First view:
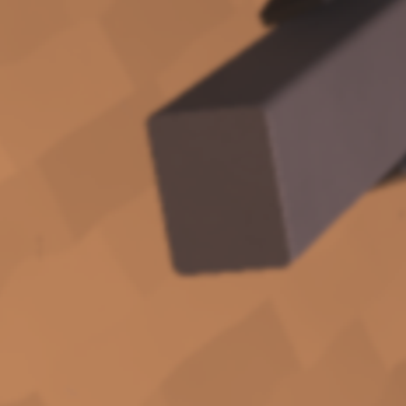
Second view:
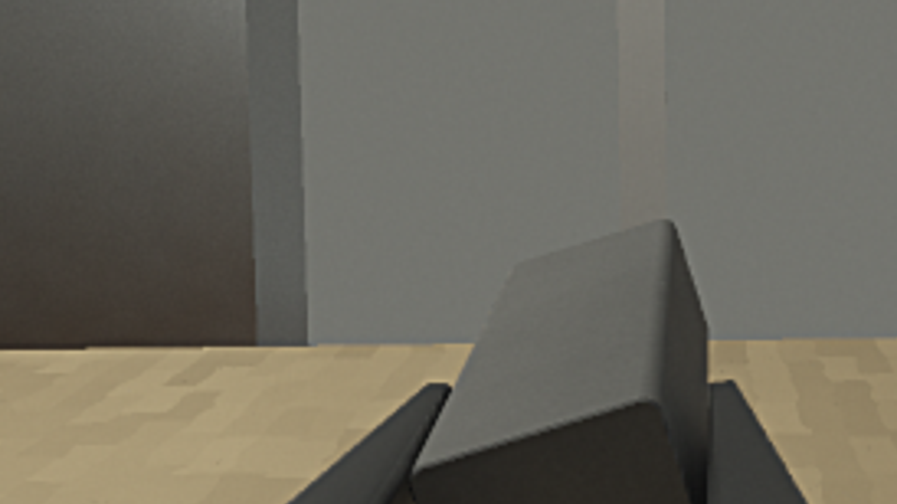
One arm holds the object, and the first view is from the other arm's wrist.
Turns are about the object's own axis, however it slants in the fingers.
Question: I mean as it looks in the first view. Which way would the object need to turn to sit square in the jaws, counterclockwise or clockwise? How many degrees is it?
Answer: counterclockwise, 17°

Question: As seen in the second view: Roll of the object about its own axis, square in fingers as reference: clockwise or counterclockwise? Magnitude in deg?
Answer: counterclockwise, 17°

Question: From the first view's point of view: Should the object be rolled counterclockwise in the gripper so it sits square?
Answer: yes

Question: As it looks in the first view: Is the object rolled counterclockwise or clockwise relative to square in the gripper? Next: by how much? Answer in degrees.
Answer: clockwise, 17°
